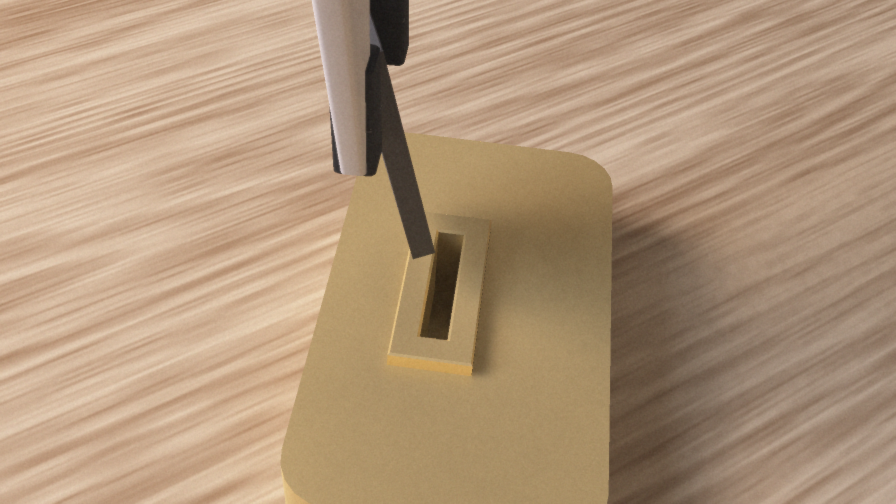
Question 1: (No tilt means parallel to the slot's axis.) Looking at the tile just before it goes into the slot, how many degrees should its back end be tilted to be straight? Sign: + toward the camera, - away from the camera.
-2°
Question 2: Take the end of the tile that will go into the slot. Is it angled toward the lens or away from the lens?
Away from the lens
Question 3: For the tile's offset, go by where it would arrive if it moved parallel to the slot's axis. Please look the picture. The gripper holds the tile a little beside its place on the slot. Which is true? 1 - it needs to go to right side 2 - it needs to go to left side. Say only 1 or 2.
1
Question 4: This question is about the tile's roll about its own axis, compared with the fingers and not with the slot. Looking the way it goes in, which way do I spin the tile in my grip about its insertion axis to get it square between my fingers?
Clockwise
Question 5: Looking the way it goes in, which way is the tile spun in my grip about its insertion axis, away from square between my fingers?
Counterclockwise
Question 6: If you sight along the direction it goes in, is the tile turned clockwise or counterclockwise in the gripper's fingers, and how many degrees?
Counterclockwise, 19 degrees
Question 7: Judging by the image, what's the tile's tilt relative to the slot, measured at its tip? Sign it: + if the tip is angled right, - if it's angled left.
12°
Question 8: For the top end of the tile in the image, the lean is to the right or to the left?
left
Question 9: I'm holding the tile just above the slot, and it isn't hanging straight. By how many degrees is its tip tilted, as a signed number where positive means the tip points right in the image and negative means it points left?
12°
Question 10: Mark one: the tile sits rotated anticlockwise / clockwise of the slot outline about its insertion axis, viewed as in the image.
anticlockwise
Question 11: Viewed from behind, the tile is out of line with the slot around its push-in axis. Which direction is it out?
Counterclockwise
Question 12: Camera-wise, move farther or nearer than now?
Nearer
